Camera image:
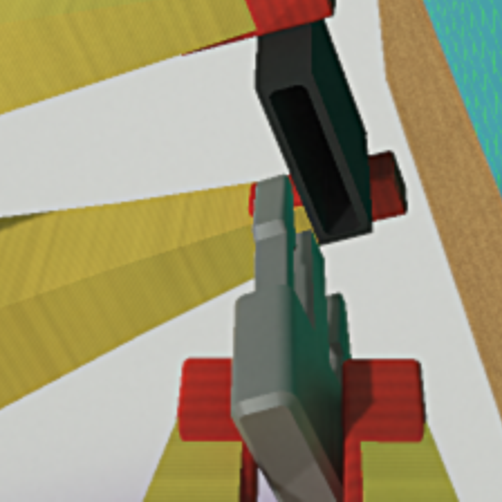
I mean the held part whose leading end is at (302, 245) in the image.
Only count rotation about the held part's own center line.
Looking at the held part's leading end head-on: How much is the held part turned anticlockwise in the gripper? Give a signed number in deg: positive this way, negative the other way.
-20

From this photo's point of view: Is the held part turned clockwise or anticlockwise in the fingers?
Anticlockwise
